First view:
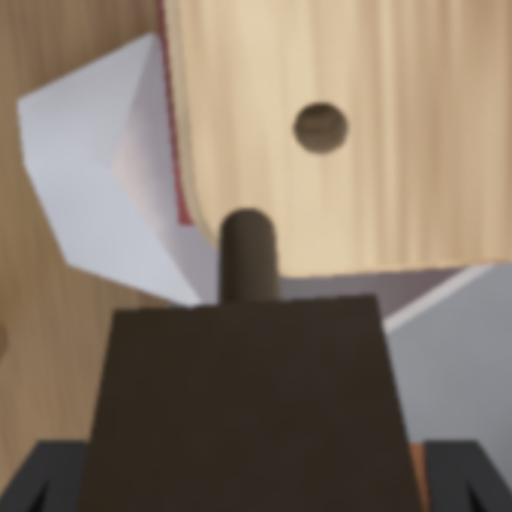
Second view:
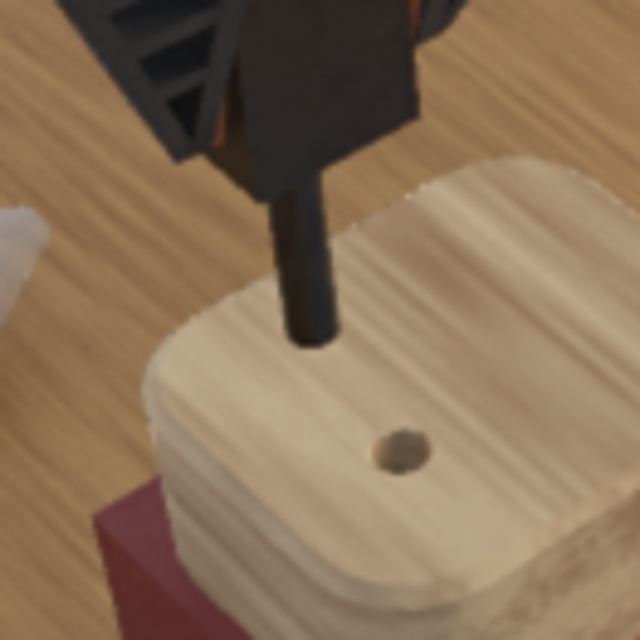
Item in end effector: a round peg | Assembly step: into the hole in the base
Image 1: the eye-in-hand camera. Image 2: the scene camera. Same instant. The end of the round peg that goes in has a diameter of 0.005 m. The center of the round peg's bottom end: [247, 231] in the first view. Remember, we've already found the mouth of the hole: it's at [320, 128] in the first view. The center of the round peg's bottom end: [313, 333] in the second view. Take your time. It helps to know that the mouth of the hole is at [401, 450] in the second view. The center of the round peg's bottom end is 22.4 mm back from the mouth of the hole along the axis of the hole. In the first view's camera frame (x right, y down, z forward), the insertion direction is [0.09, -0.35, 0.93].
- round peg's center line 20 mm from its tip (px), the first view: [250, 353]
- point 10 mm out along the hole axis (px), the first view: [326, 163]
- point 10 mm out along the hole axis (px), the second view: [390, 379]
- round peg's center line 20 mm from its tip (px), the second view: [291, 172]
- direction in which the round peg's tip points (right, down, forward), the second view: [-0.04, 0.70, 0.71]
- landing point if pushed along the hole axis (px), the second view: [340, 497]
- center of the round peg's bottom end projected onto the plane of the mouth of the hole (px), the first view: [246, 141]
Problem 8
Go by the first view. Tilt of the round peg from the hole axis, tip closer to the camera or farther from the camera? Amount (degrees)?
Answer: 1 deg closer
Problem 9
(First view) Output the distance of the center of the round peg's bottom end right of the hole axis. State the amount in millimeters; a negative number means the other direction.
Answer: -7.8
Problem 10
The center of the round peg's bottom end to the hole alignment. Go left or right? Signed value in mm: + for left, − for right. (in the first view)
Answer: -7.8
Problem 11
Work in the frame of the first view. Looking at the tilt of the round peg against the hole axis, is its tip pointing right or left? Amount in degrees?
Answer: 1 deg left
